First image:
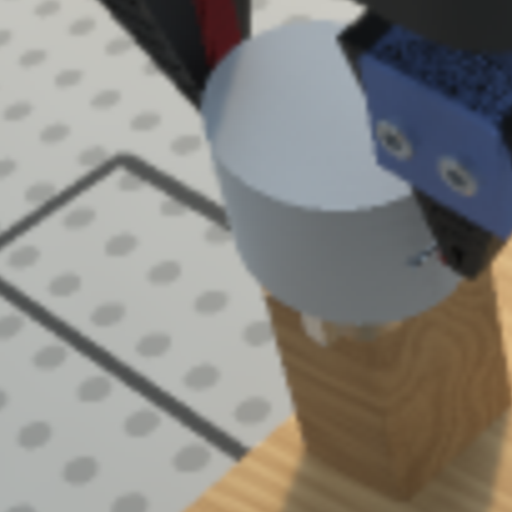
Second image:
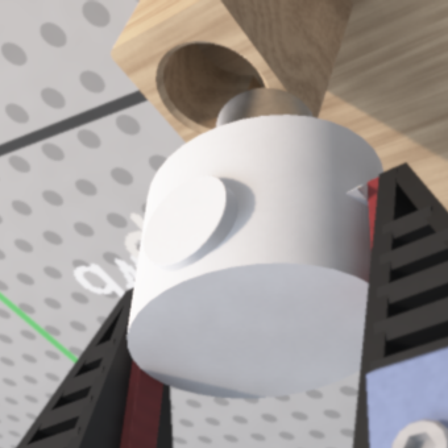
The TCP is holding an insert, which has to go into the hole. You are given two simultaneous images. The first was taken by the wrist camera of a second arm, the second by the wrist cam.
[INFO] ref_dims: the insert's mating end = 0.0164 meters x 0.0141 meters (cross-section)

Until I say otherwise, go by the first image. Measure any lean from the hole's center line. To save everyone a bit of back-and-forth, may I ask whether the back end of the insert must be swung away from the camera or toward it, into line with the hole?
Away
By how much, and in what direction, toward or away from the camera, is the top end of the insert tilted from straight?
13° toward the camera
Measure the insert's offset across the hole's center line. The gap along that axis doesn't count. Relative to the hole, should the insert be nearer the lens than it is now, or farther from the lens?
Farther
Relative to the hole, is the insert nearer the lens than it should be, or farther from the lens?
Nearer
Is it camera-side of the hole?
Yes.
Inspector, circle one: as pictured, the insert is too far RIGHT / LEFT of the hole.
Left
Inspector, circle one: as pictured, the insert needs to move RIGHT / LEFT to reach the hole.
Right
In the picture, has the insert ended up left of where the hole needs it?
Yes
